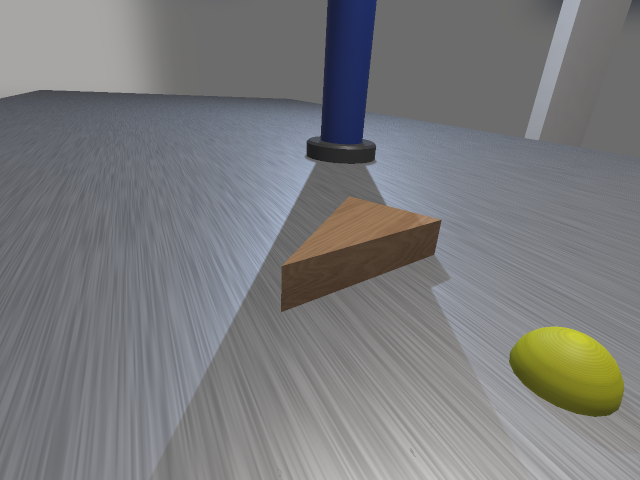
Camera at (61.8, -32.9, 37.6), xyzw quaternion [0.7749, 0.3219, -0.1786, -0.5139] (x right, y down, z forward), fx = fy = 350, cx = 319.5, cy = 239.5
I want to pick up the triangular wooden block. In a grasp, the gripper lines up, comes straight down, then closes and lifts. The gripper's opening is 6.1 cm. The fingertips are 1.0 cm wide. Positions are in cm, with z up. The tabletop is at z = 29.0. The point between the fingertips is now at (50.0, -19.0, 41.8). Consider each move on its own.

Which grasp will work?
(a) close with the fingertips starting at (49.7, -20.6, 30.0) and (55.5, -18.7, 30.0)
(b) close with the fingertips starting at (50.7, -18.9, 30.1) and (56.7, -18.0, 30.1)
(a)
